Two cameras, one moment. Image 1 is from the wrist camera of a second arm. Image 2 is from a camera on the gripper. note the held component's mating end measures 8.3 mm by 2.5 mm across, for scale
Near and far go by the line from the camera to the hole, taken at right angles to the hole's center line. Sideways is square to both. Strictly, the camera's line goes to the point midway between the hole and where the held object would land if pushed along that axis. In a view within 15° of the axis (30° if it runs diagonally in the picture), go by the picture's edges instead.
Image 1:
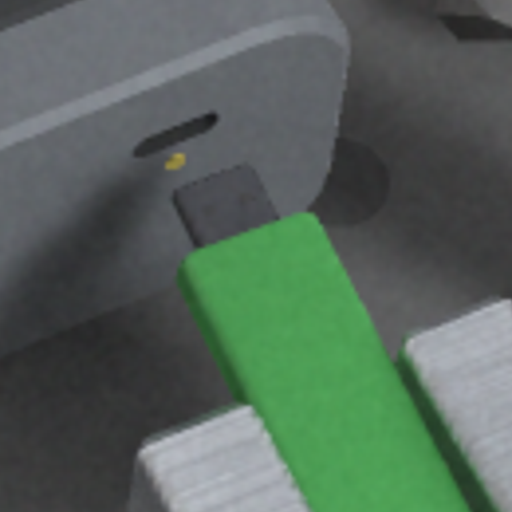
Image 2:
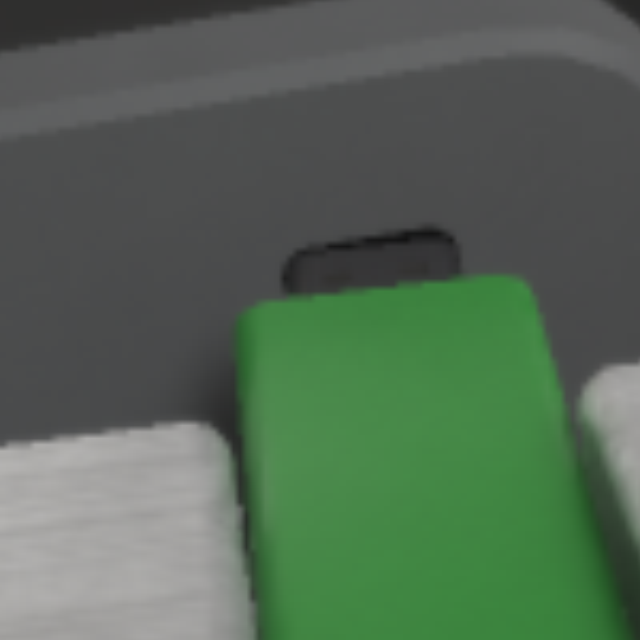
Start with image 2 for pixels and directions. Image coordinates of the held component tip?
(372, 267)

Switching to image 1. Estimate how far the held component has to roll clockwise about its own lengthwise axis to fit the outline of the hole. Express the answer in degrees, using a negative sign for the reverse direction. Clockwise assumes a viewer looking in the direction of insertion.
-2.6

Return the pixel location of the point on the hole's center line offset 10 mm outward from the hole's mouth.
(224, 218)

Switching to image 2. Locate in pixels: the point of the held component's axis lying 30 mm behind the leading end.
(436, 605)

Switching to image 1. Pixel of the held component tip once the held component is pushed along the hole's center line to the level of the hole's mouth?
(174, 118)

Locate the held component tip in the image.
(210, 180)

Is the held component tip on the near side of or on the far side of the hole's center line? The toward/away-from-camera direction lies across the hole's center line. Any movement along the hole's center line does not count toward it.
Near side

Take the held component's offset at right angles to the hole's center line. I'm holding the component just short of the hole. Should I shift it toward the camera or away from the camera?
I should shift it away from the camera.

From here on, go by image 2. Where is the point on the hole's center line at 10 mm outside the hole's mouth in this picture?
(392, 344)

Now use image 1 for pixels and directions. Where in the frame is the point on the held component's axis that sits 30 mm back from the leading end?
(354, 462)

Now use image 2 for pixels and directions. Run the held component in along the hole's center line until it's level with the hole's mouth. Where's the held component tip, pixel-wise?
(357, 213)

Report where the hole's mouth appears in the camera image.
(371, 267)

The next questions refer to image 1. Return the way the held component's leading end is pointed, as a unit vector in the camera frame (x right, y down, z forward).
[-0.38, -0.85, 0.37]

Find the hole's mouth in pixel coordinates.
(176, 135)

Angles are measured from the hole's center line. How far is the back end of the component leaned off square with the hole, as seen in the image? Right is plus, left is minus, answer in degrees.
-2.9°

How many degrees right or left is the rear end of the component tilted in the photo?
2.9° left.

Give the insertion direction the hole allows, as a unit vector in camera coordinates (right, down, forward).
[-0.40, -0.81, 0.43]
